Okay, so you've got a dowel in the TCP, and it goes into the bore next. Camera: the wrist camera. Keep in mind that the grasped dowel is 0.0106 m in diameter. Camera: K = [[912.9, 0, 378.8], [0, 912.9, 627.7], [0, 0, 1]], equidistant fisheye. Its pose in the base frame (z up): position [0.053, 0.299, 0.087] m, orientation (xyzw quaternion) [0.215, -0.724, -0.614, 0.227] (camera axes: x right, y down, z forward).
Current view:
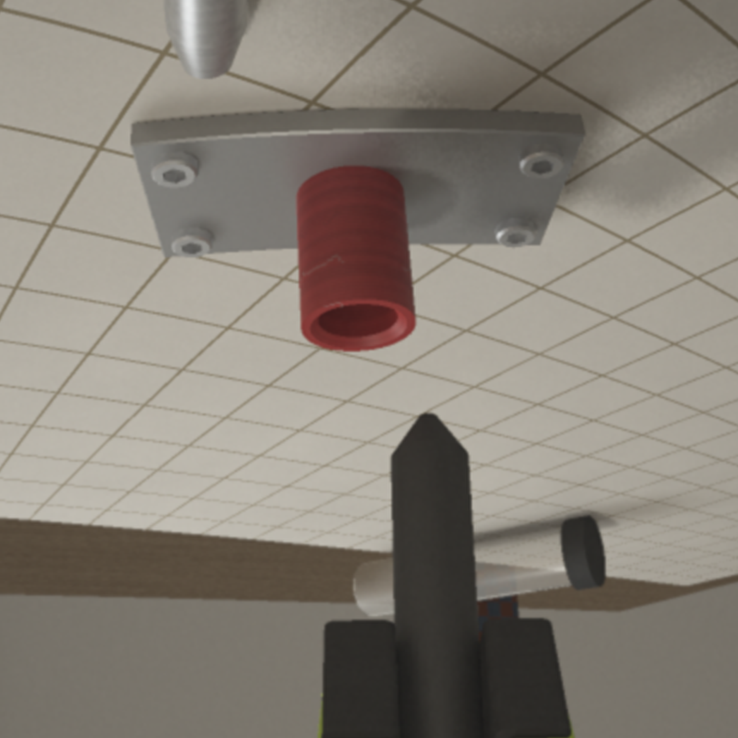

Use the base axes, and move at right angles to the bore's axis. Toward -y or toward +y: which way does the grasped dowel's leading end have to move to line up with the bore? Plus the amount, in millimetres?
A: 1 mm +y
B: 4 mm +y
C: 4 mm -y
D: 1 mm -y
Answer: B
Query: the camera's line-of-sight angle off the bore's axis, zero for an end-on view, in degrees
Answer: 62.9°
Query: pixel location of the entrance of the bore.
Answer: (358, 326)
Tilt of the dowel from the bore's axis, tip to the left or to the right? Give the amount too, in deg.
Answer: Right, 2.4°
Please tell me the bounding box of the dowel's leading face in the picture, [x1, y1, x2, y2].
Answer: [418, 412, 437, 421]
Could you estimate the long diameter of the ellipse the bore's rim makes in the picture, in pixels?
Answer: 80 px
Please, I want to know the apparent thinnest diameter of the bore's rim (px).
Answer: 36 px
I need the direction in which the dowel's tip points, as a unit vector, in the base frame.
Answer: [-0.12, 0.09, -0.99]
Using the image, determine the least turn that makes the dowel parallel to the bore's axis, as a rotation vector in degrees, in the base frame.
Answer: [-5, -7, 0]
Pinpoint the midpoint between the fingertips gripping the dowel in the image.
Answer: (436, 655)
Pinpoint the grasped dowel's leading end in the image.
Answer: (427, 417)
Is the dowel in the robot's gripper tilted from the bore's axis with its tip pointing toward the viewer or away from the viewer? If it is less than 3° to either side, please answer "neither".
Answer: Away
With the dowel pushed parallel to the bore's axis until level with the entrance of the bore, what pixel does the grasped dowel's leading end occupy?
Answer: (419, 326)
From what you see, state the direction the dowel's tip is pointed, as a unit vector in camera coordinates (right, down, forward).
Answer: [-0.02, -0.96, 0.28]
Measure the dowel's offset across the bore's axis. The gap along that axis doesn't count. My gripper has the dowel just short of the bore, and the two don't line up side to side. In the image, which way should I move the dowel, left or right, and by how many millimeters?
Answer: Left, 9 mm
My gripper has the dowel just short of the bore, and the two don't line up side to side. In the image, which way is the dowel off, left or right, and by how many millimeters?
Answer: Right, 9 mm
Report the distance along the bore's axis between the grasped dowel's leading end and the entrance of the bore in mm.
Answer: 14 mm
